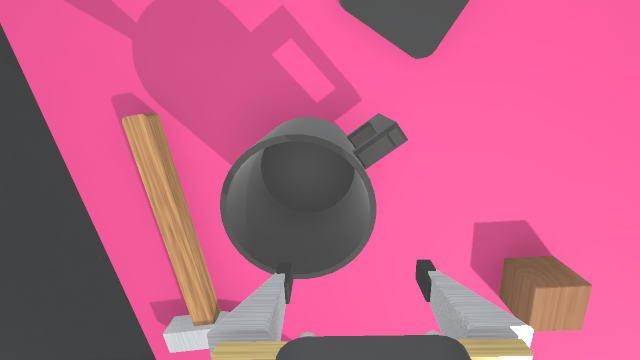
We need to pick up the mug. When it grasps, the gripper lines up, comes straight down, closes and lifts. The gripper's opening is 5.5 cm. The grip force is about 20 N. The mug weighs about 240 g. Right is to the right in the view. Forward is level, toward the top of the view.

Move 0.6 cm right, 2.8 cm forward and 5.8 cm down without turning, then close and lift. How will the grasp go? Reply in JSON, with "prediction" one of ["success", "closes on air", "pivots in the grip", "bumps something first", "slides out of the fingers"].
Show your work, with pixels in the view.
Open fingertips: (311, 175) and (402, 173)
Their height above the table: 6.3 cm
Way in: clear.
The fingers overlap it by 2.8 cm from their tips.
Width at the pads: 0.6 cm
Once gripped, the pads press on it head-on.
Weight: about 240 g
Center of mass: (311, 177), 3.5 cm horizontally from the middle of where it's gripped
The pads can hold that.
Answer: {"prediction": "success"}
